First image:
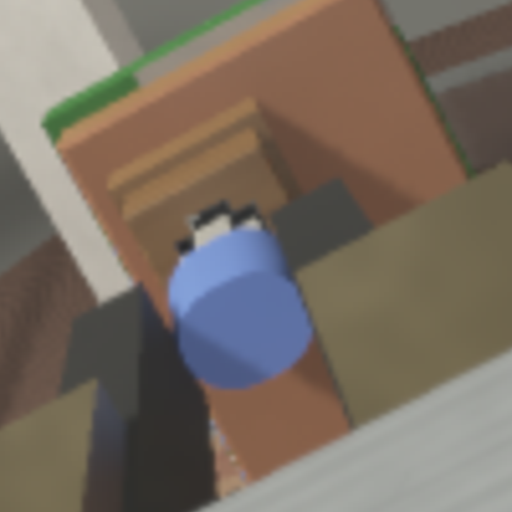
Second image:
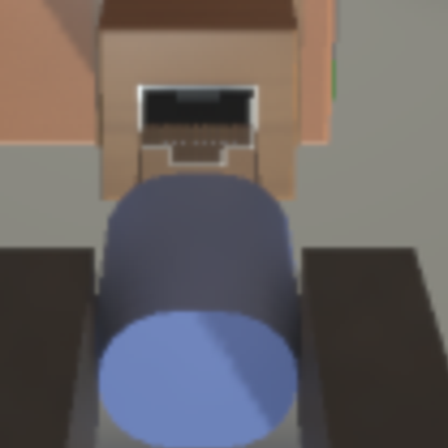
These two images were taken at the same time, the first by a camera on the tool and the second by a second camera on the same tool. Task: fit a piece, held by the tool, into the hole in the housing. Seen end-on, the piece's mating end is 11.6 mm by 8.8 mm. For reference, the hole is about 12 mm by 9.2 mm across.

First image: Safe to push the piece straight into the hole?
Yes. It's lined up and straight, so push it straight in.
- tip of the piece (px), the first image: (229, 258)
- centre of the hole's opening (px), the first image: (227, 245)
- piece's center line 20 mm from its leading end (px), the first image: (238, 297)
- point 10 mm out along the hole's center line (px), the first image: (230, 262)
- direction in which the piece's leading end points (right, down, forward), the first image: [0.00, -0.20, 0.98]
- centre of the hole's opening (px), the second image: (197, 117)
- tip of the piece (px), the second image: (198, 153)
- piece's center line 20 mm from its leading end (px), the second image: (198, 269)
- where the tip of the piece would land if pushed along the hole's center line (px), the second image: (198, 117)
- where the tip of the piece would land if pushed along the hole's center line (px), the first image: (226, 245)
